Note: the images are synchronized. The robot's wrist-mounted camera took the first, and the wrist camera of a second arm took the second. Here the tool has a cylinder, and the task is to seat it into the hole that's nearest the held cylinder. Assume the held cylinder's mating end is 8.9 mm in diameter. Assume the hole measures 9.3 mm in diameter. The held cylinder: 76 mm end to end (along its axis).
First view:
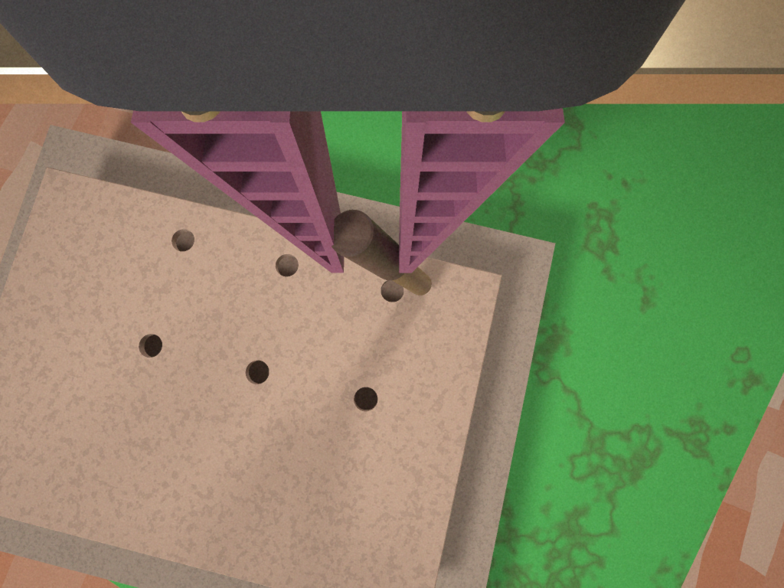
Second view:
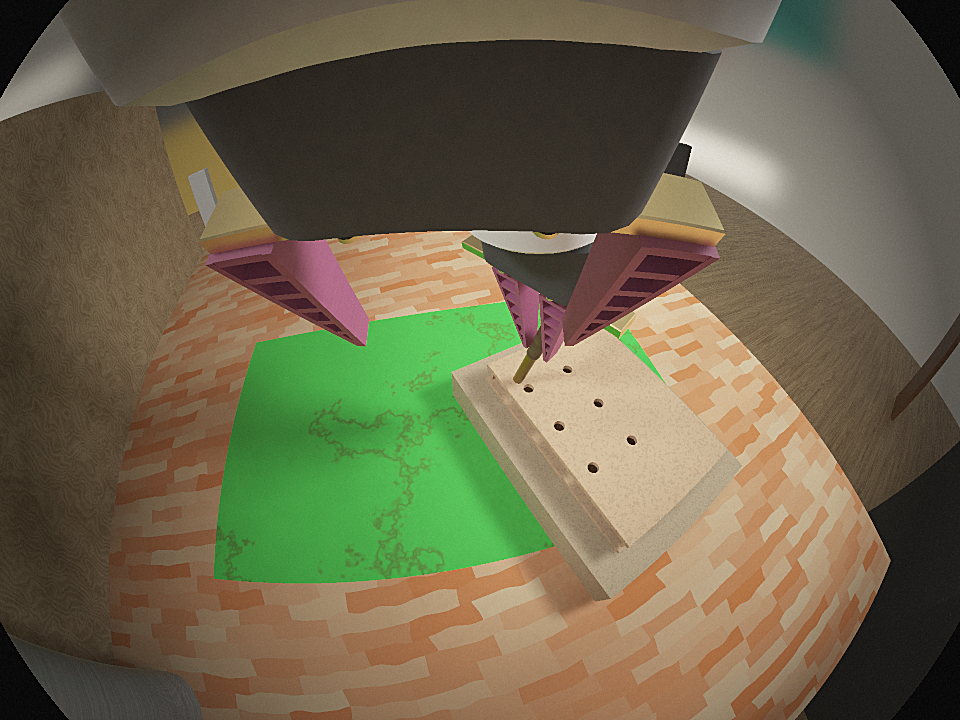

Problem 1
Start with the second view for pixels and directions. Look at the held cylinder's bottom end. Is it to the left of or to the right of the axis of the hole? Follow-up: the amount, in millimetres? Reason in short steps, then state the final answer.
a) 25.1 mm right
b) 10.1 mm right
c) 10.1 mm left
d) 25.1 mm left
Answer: Tip at (518, 379), hole at (528, 388)
Gap along the axis ≈ 4.4 mm
Pushed straight in, it lands at (517, 382)
Its miss has a component of 11.8 px to the left
Scale that way ≈ 1.17 px/mm
Offset = 11.8 / 1.17 = 10.1 mm
Final answer: c
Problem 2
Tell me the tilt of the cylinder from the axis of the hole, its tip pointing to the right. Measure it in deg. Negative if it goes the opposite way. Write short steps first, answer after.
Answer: Tip at (518, 379)
50 mm back along its center line: (536, 347)
If it were straight, that would be at (524, 336)
The difference has a component of 14.4 px to the right
At about 1.36 px/mm, that's 14.4 / 1.36 = 10.6 mm
Its tail end leans asin(10.6 / 50) = 12° that way, so its tip points to the left
Final answer: -12
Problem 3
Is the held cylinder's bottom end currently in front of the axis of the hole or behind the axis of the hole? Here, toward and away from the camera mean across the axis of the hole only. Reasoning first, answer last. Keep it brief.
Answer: Tip at (518, 379), hole at (528, 388)
Gap along the axis ≈ 4.4 mm
Pushed straight in, it lands at (517, 382)
Its miss has a component of 4.2 px away from the viewer
Scale that way ≈ 0.91 px/mm
Offset = 4.2 / 0.91 = 4.6 mm
Final answer: Behind
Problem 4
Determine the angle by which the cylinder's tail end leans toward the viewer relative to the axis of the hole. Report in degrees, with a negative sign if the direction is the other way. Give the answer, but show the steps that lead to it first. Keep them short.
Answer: Tip at (518, 379)
50 mm back along its center line: (536, 347)
If it were straight, that would be at (524, 336)
The difference has a component of 7.9 px toward the viewer
At about 0.94 px/mm, that's 7.9 / 0.94 = 8.4 mm
Its tail end leans asin(8.4 / 50) = 10° that way, so its tip points away from the viewer
Final answer: 10
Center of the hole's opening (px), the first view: (392, 290)
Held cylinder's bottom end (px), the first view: (420, 284)
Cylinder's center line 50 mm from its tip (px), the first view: (383, 256)
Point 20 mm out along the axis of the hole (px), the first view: (392, 283)
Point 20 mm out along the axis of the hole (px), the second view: (531, 373)
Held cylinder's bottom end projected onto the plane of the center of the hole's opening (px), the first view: (419, 285)
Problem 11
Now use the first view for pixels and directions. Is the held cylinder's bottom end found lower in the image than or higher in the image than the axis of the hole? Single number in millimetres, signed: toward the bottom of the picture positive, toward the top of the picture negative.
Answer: -2.0
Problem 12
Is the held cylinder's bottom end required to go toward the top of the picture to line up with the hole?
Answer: No
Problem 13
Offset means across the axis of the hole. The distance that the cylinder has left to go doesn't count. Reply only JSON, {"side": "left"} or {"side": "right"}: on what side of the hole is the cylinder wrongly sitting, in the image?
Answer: {"side": "right"}
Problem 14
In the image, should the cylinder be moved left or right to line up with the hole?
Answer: Left
